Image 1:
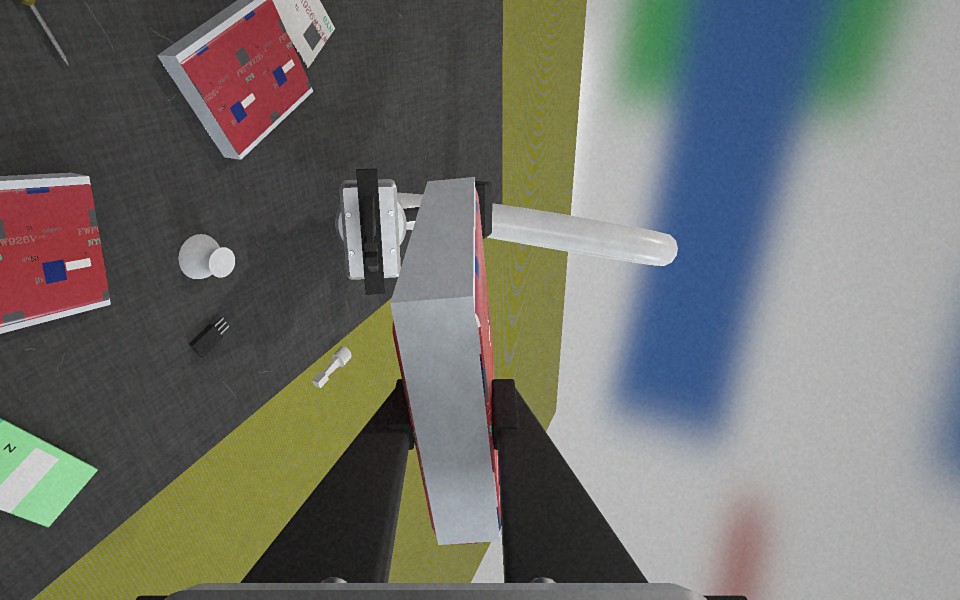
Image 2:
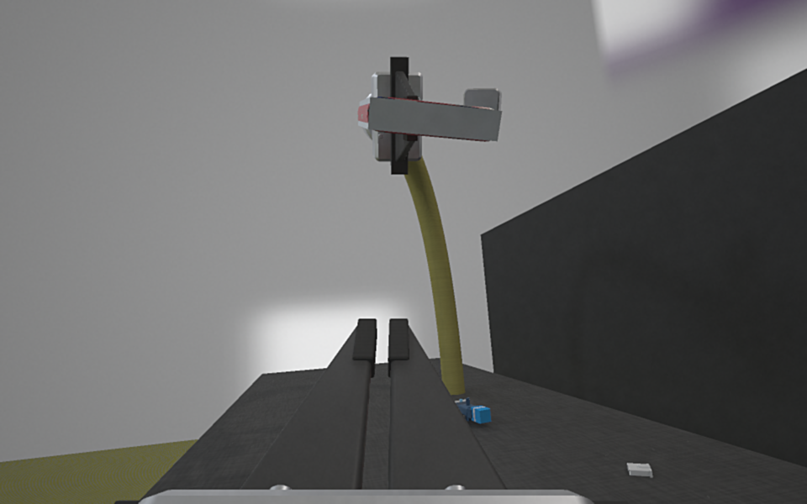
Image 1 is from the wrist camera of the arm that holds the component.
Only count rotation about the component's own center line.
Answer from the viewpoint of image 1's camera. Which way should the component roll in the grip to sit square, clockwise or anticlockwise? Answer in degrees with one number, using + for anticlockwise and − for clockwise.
-5
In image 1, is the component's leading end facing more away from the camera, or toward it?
away
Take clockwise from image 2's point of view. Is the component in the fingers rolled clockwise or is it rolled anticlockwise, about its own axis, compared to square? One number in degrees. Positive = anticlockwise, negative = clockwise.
-5
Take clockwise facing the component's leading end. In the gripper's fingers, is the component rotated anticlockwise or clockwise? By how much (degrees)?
clockwise, 5°
